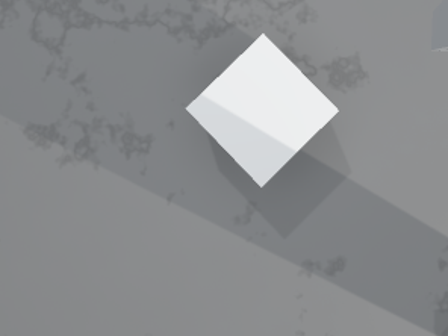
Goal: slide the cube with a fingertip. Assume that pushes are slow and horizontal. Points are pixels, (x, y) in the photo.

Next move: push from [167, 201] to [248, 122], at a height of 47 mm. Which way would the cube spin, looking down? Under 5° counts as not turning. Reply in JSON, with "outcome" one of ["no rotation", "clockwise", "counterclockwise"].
{"outcome": "no rotation"}
